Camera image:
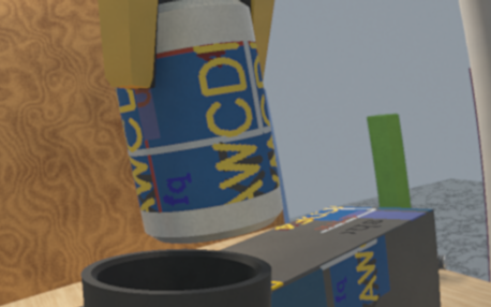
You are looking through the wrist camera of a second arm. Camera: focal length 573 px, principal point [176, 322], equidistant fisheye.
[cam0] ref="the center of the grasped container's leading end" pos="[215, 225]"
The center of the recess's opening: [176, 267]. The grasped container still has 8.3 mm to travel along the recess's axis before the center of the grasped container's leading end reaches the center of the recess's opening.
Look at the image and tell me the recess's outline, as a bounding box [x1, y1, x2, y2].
[96, 251, 256, 289]
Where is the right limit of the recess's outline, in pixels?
[256, 266]
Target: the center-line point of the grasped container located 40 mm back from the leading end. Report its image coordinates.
[181, 47]
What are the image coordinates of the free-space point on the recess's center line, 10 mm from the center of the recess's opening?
[175, 222]
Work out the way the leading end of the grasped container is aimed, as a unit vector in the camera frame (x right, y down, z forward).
[0.19, 0.91, 0.36]
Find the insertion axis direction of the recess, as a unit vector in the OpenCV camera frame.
[0.03, 0.95, 0.32]
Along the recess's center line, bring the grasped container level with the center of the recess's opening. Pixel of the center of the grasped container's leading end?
[215, 262]
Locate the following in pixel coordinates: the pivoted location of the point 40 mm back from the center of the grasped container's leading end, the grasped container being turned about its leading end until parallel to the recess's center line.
[211, 45]
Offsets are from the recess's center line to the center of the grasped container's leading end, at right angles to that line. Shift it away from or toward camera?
Toward
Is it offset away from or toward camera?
Away
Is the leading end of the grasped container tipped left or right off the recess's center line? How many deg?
right, 9.1°
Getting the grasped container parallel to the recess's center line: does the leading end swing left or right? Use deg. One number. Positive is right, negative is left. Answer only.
-9.1
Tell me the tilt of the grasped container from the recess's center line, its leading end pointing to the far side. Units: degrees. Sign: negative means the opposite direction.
3.1
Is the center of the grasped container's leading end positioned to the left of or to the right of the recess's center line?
right
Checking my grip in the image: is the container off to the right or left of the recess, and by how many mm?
Right, 8.7 mm
